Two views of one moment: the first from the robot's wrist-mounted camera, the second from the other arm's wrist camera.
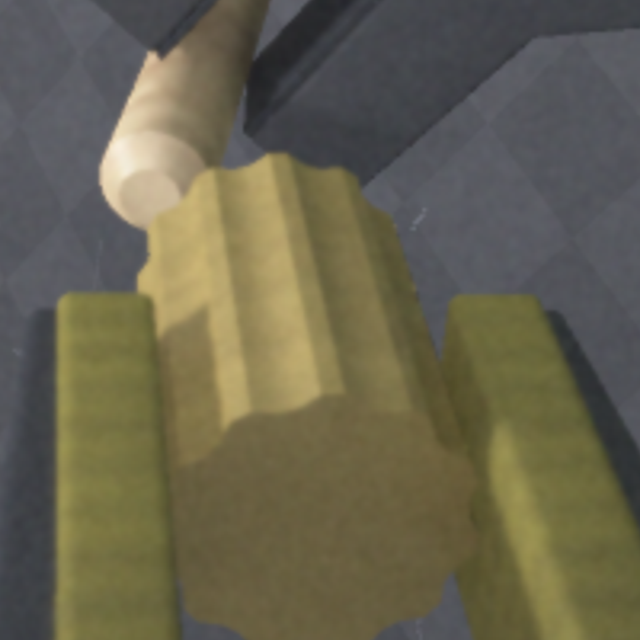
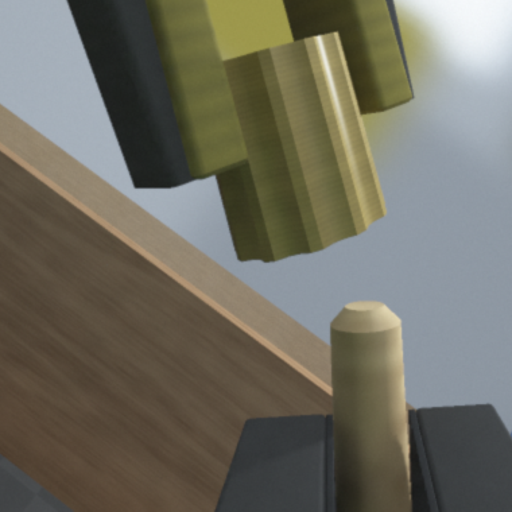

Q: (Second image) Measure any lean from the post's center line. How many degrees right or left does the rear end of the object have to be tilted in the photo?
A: 13.2° right.
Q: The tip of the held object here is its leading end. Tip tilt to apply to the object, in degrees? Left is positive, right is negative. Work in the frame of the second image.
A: +13.2°
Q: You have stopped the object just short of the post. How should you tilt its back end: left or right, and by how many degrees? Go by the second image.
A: Right, 13.2°
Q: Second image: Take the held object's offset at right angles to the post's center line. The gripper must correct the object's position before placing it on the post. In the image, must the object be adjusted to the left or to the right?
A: To the right
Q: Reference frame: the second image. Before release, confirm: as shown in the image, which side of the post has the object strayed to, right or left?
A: Left
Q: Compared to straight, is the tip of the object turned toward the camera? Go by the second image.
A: No
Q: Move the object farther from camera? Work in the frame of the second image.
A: Yes
